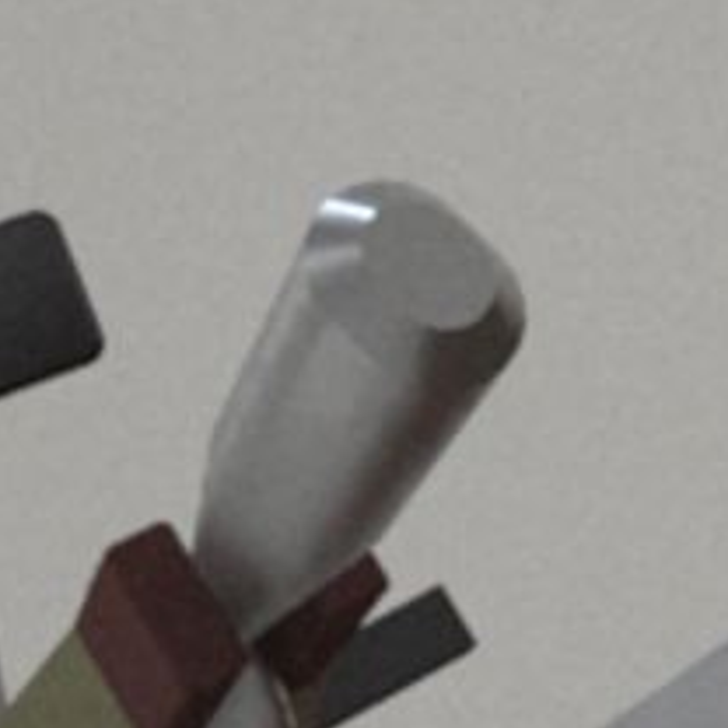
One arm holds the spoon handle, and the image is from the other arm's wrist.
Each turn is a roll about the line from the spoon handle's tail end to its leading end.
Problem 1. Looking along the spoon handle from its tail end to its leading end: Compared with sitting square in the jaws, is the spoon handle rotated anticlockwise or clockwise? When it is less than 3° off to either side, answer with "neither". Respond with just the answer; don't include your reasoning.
clockwise
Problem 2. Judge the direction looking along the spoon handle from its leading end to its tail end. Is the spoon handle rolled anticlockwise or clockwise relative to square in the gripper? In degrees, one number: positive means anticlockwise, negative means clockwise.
15.5
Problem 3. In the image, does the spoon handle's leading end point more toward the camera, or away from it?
toward
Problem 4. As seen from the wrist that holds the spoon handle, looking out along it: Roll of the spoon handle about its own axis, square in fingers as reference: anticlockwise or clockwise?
clockwise
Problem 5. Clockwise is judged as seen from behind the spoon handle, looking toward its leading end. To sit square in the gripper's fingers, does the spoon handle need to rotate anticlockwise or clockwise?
anticlockwise
